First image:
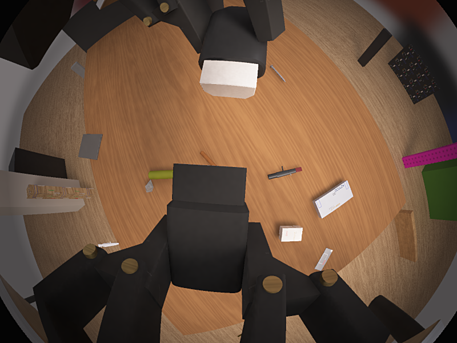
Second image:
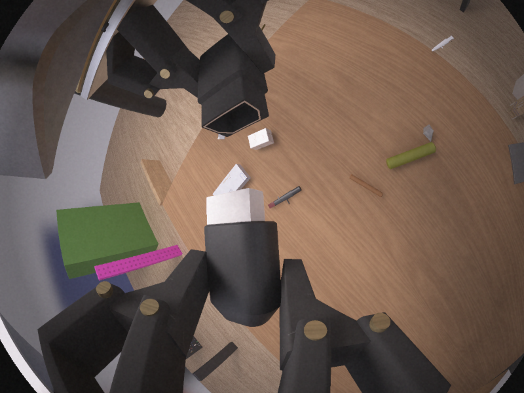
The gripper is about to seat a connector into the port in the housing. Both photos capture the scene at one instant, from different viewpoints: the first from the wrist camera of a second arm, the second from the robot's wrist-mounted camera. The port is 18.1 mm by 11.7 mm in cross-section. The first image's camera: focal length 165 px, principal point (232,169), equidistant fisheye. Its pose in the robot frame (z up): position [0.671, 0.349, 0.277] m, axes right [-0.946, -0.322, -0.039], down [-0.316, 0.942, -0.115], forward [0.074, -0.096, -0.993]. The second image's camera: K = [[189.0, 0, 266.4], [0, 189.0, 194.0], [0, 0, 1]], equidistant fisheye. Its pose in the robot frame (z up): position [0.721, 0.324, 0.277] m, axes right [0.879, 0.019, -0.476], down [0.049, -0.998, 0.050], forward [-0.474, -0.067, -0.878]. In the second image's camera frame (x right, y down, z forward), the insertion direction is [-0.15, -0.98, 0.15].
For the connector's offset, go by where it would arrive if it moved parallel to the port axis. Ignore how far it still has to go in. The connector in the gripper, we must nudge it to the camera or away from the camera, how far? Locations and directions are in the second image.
To the camera, 3.0 mm.
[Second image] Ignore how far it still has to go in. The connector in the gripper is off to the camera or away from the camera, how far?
Away from the camera, 3.0 mm.
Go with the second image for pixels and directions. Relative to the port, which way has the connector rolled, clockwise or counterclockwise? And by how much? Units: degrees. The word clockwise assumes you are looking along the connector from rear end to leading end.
clockwise, 1.2°
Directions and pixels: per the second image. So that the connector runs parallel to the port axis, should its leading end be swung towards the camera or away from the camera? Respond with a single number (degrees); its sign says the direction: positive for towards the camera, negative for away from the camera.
1.1
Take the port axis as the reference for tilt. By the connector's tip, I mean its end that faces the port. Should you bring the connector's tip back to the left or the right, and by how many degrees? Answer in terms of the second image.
The left, 5.2°
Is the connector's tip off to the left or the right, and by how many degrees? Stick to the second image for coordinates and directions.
The right, 5.2°
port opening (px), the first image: (211,166)
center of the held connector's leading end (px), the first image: (228,91)
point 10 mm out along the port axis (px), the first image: (214,134)
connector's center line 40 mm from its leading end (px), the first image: (240,15)
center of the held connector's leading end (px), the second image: (237,195)
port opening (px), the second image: (234,120)
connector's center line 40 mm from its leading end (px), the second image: (246,315)
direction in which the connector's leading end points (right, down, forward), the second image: [-0.07, -0.98, 0.18]
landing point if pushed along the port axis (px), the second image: (229,125)
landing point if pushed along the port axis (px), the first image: (222,166)
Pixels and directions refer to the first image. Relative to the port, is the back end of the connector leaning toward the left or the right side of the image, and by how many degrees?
Toward the right side, 2.9 degrees
